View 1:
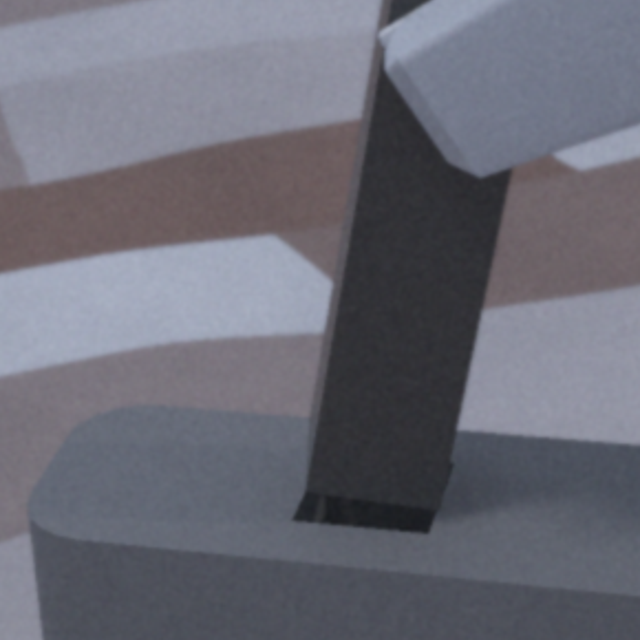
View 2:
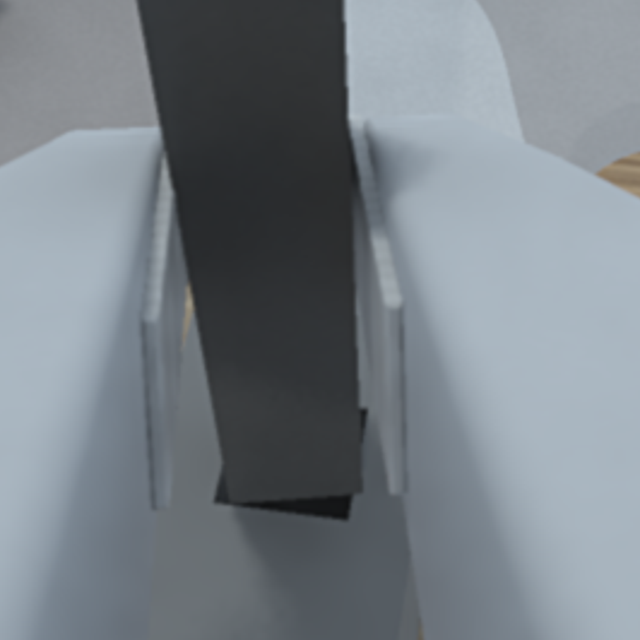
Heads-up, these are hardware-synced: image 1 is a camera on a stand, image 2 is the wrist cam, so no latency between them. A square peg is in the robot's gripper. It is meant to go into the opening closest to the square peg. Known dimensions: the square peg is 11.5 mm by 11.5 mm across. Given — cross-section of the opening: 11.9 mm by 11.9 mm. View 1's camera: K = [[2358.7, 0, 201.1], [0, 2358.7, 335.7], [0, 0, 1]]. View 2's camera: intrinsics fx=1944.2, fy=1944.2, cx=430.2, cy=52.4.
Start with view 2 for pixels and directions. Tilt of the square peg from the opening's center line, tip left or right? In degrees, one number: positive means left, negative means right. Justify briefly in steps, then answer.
Tip at (293, 438)
50 mm back along its center line: (261, 136)
If it were straight, that would be at (290, 27)
The difference has a component of 29.4 px left
At about 14.62 px/mm, that's 29.4 / 14.62 = 2.0 mm
Its top leans asin(2.0 / 50) = 2° that way, so its tip points right
=> -2
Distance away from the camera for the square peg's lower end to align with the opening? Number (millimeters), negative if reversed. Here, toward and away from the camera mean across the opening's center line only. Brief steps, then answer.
View 2: tip at (293, 438), opening at (292, 454)
View 1: tip at (372, 468), opening at (374, 491)
Let g be the gap along the axis, d the offset away from view 2's camera, and s the offset to the right in view 2
s ≈ 0.1 mm
In view 2 it looks 1.4 mm out along the axis: 0.56 g + 0.83 d = 1.4
In view 1 it looks 2.0 mm out along the axis: 0.85 g + 0.03 d + 0.52 s = 2.0
Solving: g = 2.3 mm, d = 0.1 mm
=> -0.1
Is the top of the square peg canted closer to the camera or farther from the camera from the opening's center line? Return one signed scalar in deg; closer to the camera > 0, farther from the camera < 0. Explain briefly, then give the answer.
If it were straight, the square peg would be seen about 34° from end-on
It's seen about 24° from end-on
Its top leans 34 - 24 = 10° closer to the camera, so its tip points farther from the camera
=> +10
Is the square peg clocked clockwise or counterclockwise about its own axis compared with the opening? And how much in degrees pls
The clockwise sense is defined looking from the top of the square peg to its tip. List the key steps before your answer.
Across its tip, its midline runs from (234, 443) to (353, 434)
Matched to the opening, that would run from (235, 431) to (353, 446)
So it's rolled about 12° counterclockwise
=> 12° counterclockwise
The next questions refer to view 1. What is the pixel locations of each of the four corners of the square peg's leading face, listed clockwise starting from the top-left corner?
(313, 426), (431, 443), (433, 511), (310, 493)
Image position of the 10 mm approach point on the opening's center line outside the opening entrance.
(370, 390)
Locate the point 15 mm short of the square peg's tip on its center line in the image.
(400, 319)
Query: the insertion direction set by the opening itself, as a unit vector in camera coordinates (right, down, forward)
[0.07, 0.89, 0.46]
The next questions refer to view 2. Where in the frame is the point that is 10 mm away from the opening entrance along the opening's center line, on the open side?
(291, 387)
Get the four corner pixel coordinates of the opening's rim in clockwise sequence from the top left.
(239, 391), (368, 408), (348, 521), (212, 503)
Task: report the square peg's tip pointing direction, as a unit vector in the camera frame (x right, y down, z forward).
[-0.01, 0.57, 0.82]
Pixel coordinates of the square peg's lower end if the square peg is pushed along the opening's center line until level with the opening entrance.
(294, 453)
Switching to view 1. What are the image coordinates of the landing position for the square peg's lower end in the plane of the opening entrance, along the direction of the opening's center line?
(373, 490)
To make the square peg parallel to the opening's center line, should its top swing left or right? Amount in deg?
11° left
